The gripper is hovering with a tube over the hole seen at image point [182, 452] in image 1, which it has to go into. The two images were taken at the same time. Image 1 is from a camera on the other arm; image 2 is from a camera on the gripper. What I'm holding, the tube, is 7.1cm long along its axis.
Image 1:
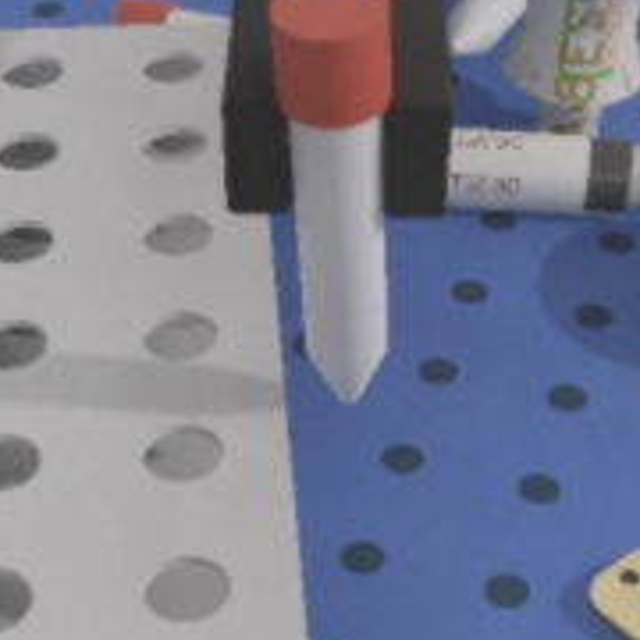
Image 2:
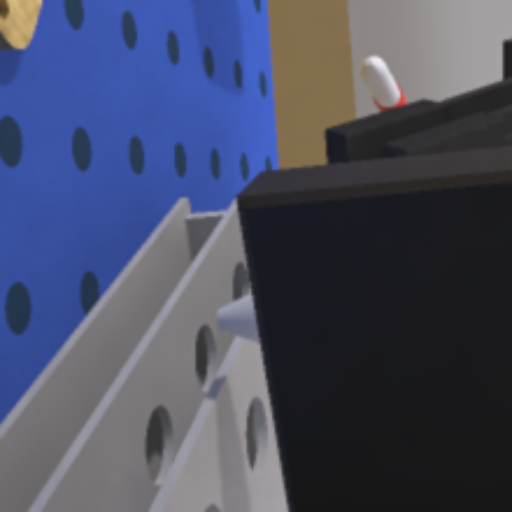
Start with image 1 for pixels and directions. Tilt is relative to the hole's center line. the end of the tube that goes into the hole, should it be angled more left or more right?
left
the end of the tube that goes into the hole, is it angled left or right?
right
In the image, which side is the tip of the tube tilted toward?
Right
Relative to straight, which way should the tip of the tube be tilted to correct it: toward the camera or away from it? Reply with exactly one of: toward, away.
toward
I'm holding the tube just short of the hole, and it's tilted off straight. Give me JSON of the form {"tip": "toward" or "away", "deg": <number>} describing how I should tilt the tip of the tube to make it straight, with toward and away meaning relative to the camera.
{"tip": "toward", "deg": 3}
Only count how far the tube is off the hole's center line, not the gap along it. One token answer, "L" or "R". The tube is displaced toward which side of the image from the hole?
R
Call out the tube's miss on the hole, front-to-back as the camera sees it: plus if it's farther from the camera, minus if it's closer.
+11.1 mm
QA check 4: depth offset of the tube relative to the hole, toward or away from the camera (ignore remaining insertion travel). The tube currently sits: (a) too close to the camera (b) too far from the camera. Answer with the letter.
b
